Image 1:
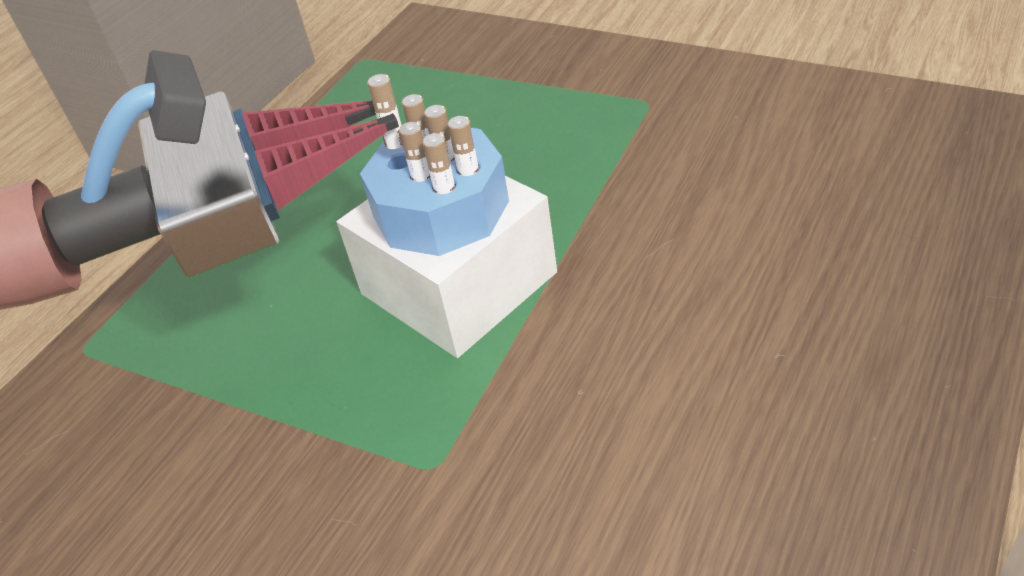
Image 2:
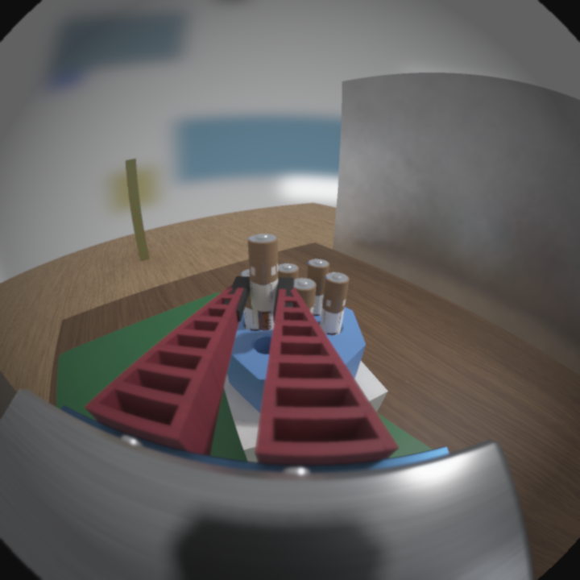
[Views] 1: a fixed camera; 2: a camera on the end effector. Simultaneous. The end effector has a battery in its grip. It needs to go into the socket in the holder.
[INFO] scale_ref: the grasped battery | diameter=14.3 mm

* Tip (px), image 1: [395, 142]
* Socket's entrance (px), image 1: [398, 161]
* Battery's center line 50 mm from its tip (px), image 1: [378, 80]
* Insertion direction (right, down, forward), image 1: [0.13, 0.70, 0.70]
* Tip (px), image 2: [265, 323]
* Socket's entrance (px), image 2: [266, 343]
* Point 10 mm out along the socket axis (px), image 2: [265, 331]
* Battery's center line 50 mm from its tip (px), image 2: [262, 237]
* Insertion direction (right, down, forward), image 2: [-0.02, 0.87, 0.50]
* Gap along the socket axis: 15 mm
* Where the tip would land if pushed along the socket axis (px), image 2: [266, 343]
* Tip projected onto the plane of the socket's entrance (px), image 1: [399, 161]
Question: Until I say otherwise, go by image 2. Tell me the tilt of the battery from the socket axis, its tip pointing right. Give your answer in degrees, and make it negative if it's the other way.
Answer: 0
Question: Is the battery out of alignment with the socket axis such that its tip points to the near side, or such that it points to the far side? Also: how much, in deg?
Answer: 0 degrees
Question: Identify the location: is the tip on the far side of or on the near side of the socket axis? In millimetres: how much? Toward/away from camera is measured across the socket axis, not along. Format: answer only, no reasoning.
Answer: Far side, 1 mm
